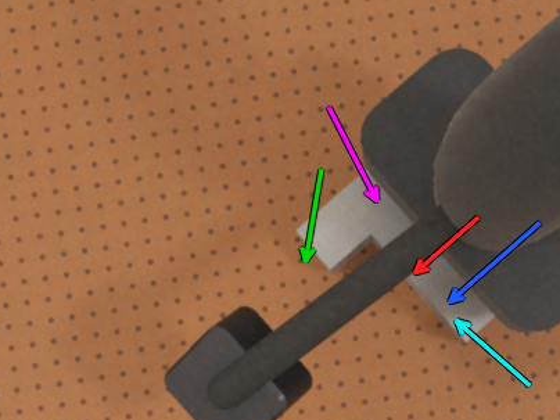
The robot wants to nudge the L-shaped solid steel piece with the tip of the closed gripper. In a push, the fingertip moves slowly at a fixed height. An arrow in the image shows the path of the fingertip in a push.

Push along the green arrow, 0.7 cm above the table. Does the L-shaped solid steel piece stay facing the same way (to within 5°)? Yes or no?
No
